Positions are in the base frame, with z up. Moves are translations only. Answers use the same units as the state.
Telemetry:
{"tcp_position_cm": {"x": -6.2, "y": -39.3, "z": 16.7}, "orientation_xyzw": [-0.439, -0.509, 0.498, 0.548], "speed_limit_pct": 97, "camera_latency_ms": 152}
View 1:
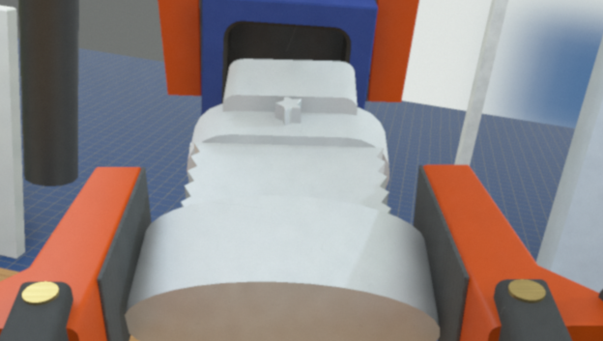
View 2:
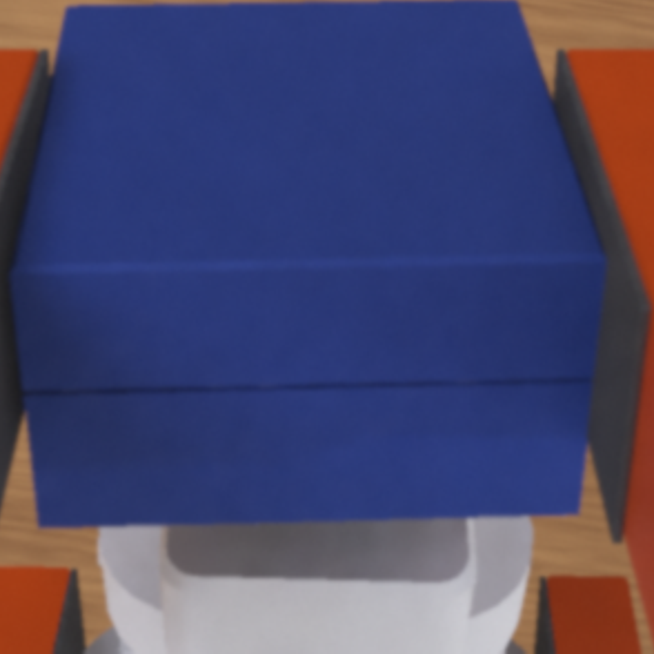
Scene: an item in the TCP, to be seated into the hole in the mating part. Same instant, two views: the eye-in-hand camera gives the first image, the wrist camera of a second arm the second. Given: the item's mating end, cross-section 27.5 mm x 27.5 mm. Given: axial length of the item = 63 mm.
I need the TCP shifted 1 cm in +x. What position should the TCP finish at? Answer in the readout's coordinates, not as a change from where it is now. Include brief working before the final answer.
Now at {"x": -6.2, "y": -39.3, "z": 16.7}
Move by {"x": 1.0, "y": 0.0, "z": 0.0}
x: -6.2 + 1.0 = -5.2
y: -39.3 + 0.0 = -39.3
z: 16.7 + 0.0 = 16.7
=> {"x": -5.2, "y": -39.3, "z": 16.7}
